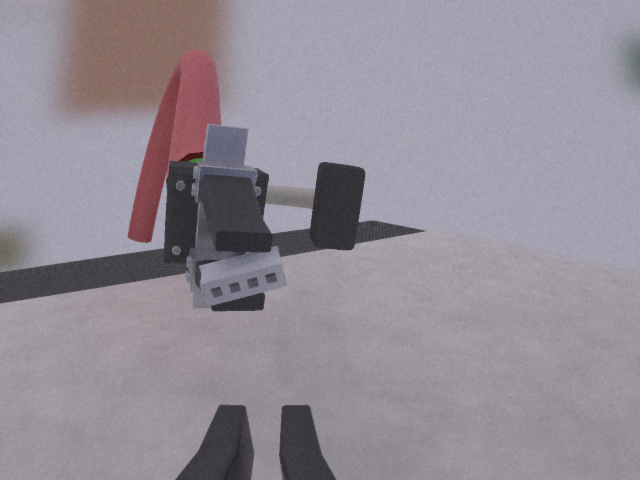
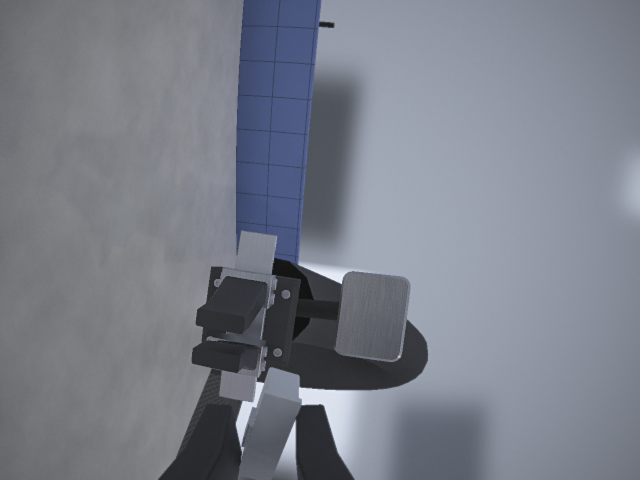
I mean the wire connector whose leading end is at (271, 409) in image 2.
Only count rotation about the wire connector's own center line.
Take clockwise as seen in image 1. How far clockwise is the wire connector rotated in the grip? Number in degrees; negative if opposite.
-20.0
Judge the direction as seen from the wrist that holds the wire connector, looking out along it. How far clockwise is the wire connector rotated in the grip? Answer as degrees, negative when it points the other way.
20.0
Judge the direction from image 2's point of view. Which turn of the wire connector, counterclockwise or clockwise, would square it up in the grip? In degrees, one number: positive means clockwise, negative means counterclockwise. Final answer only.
-20.0
